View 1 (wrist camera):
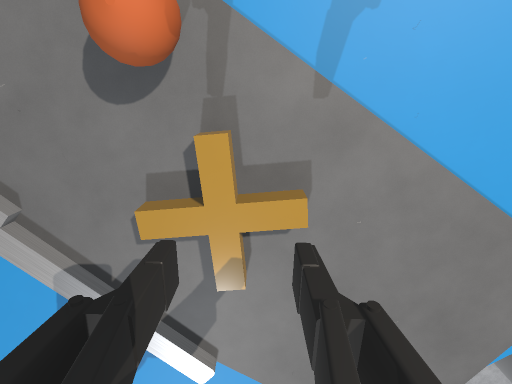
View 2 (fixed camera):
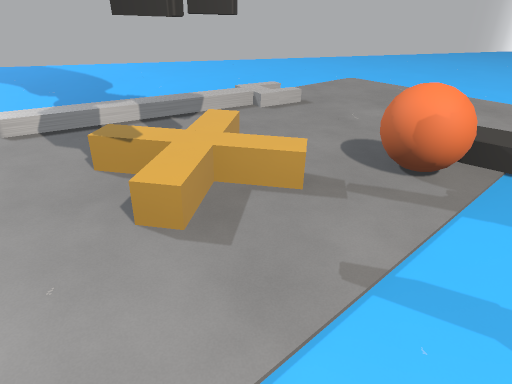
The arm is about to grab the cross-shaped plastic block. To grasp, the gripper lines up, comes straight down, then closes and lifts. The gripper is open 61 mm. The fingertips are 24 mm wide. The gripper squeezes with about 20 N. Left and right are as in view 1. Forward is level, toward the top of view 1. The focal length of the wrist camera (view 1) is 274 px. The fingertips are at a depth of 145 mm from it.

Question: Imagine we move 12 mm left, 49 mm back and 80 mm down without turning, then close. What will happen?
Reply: It's held firmly, and lifts cleanly.

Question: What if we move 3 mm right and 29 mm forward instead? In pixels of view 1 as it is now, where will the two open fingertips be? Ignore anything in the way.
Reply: (179, 212) and (302, 214)

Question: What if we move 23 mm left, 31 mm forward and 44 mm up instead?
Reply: (66, 255) and (245, 258)

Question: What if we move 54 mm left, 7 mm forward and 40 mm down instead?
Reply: (112, 219) and (204, 221)

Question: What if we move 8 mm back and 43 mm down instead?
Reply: (196, 237) and (285, 239)

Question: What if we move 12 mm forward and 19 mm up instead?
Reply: (164, 263) and (300, 266)

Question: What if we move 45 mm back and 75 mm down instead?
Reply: (207, 259) and (280, 261)

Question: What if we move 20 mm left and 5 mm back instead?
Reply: (141, 270) and (255, 272)

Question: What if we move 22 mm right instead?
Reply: (219, 262) and (334, 265)
